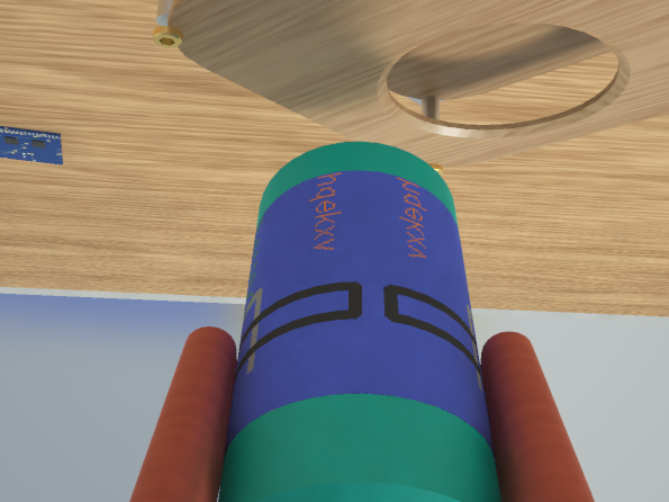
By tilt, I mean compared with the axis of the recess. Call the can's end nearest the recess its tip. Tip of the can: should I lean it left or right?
Right.
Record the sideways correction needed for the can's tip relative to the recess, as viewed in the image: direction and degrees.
Right, 4°
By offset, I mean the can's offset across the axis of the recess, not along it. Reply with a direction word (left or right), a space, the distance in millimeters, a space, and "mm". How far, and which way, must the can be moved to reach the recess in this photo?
right 30 mm
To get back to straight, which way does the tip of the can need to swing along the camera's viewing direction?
Toward the camera
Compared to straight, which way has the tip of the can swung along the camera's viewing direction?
Away from the camera
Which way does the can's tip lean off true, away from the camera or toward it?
Away
